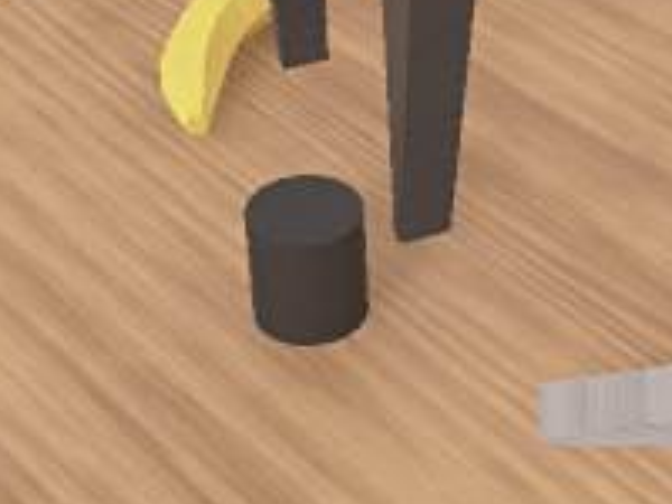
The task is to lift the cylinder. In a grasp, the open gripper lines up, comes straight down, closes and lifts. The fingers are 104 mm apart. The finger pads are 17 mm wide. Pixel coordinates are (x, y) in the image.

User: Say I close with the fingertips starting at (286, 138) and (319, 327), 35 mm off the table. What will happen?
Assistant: It's held firmly, and lifts cleanly.
